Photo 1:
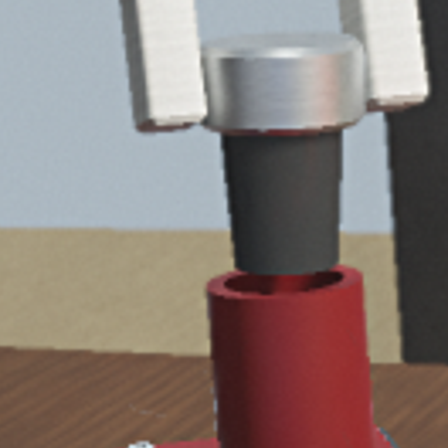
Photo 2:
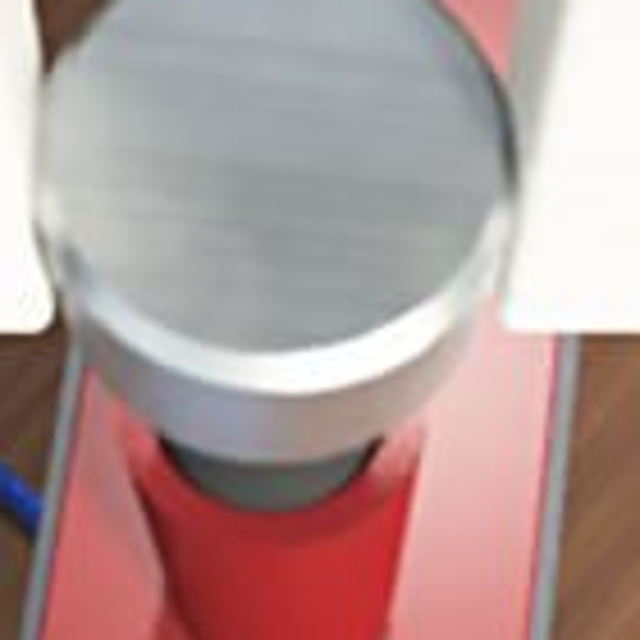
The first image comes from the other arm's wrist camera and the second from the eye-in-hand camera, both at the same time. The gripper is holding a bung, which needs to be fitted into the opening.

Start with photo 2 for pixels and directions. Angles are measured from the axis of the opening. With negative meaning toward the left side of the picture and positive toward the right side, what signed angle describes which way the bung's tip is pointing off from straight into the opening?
-2°
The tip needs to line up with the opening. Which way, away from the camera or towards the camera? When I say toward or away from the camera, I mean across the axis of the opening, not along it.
Away
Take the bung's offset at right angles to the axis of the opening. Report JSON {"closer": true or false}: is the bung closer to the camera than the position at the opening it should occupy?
{"closer": true}
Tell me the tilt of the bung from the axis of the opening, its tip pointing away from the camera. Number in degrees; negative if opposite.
0
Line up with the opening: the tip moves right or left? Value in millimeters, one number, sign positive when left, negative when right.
-0.1
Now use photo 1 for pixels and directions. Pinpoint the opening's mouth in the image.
(283, 280)
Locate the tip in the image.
(286, 264)
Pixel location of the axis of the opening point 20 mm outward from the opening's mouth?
(272, 134)
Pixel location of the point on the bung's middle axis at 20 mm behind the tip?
(280, 117)
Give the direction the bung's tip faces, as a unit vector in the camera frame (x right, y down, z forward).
[0.05, 0.99, 0.13]
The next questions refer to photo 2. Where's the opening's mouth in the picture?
(270, 397)
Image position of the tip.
(269, 408)
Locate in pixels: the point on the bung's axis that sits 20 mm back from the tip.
(273, 257)
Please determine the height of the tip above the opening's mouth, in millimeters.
2.6
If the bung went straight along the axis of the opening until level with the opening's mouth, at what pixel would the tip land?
(270, 423)
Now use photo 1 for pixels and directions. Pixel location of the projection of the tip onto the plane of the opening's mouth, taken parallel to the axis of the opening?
(287, 282)
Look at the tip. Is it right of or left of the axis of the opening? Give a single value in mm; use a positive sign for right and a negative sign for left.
+0.5
